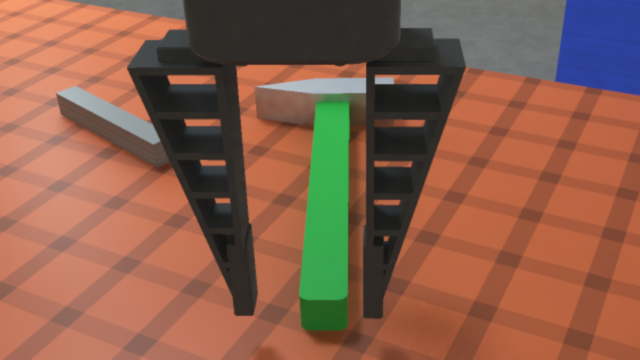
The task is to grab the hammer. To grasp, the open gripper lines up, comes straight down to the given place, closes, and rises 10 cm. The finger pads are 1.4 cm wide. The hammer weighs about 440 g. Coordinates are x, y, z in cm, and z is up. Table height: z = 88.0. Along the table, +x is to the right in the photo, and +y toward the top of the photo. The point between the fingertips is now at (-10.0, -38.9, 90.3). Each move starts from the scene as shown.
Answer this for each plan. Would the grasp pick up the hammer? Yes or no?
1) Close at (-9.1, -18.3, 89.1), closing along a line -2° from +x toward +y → Yes
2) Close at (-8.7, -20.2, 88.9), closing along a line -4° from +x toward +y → Yes
